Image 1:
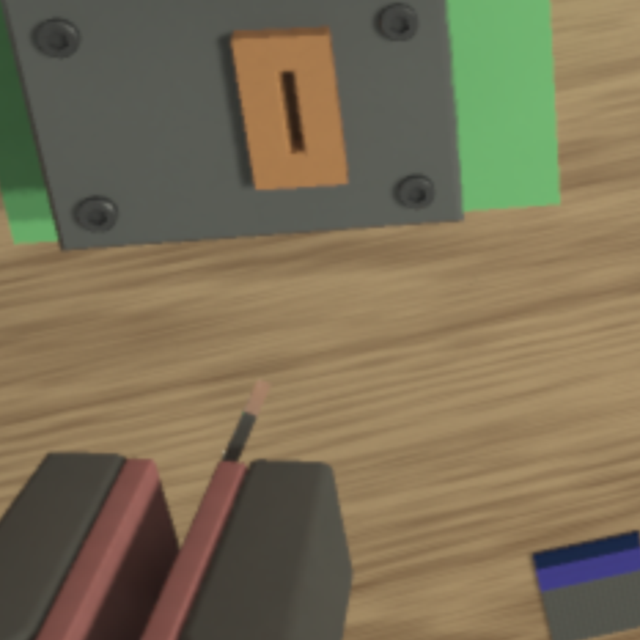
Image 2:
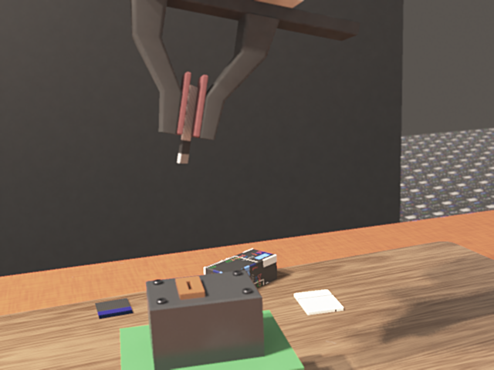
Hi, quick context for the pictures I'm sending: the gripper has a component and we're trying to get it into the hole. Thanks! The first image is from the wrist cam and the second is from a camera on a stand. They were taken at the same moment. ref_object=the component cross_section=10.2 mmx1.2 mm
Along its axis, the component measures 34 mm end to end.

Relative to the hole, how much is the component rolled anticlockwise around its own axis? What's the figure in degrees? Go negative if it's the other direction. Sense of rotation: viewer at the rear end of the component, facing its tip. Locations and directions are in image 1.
-26
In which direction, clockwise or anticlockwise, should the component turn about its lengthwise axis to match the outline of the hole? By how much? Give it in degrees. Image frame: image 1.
anticlockwise, 26°
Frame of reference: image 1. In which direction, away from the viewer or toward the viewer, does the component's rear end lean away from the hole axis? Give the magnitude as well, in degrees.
away, 11°
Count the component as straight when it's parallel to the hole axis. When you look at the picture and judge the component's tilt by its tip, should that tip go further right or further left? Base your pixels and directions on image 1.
The tip should go further left.
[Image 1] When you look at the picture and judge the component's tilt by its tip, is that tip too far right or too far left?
The tip is too far right.
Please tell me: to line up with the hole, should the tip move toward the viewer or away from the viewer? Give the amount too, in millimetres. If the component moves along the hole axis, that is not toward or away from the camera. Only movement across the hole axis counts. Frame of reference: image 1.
toward, 4.5 mm
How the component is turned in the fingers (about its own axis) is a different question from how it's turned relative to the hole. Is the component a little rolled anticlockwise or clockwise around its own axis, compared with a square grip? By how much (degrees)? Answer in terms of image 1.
clockwise, 26°
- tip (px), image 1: [247, 418]
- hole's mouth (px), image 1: [291, 114]
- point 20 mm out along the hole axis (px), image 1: [278, 193]
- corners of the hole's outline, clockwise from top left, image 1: [277, 73], [292, 72], [304, 153], [289, 154]
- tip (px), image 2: [182, 163]
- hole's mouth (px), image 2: [189, 284]
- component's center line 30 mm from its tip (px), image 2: [192, 94]
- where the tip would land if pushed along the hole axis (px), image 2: [189, 281]
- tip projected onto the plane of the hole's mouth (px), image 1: [290, 148]
